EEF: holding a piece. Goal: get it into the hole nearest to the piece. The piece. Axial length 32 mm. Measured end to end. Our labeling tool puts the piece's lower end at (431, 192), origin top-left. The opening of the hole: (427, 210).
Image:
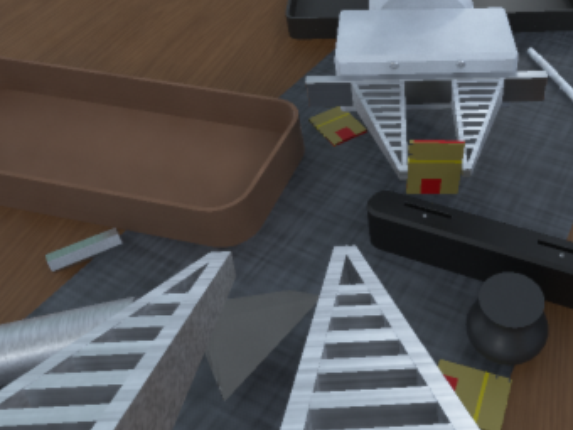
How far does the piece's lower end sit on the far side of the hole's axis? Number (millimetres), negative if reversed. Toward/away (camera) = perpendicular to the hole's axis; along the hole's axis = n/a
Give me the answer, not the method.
-1.7
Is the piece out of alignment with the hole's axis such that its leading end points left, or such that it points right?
left
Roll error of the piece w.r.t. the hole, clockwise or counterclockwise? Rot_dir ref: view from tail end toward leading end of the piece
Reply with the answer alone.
counterclockwise
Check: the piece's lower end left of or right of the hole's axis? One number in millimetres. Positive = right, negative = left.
1.8
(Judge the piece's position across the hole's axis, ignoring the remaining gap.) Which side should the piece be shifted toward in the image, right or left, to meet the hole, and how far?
Left, 1.8 mm
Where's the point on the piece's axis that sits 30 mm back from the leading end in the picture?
(437, 144)
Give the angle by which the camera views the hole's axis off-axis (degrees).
43.1°
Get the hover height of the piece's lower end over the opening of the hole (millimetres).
14.0 mm
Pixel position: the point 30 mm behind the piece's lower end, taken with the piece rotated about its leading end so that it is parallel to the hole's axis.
(432, 143)
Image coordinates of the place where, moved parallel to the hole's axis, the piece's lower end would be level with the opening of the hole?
(431, 212)
